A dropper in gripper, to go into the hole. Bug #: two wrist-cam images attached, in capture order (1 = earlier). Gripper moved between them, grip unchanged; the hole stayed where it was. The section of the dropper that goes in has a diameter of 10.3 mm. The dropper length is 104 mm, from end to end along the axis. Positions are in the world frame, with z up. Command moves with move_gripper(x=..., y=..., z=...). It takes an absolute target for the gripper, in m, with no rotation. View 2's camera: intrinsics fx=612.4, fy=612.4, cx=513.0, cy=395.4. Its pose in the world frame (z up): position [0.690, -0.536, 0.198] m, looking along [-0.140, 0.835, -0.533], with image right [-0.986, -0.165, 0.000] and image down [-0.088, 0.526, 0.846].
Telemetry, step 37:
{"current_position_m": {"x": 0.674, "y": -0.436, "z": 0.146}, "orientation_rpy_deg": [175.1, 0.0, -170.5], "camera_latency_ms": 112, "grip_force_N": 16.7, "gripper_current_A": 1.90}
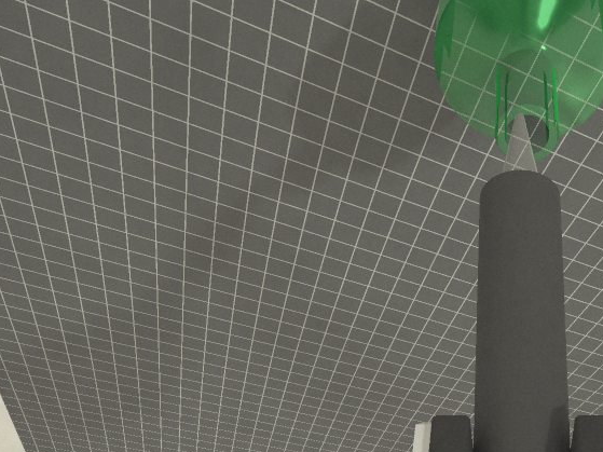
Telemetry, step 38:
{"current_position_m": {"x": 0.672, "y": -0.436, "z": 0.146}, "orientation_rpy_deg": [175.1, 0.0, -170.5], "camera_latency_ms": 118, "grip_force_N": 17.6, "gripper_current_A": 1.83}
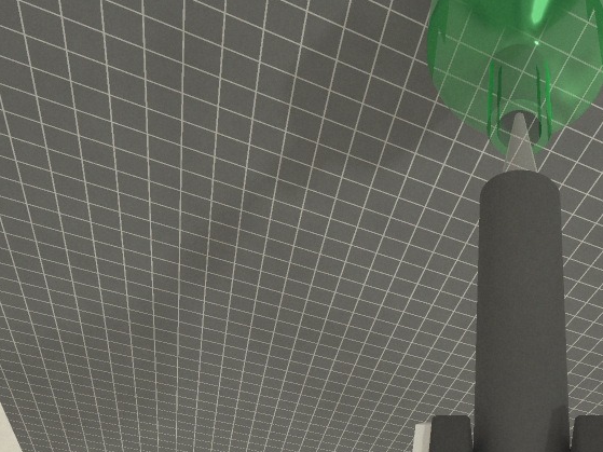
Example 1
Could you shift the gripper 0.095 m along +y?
move_gripper(x=0.672, y=-0.341, z=0.146)
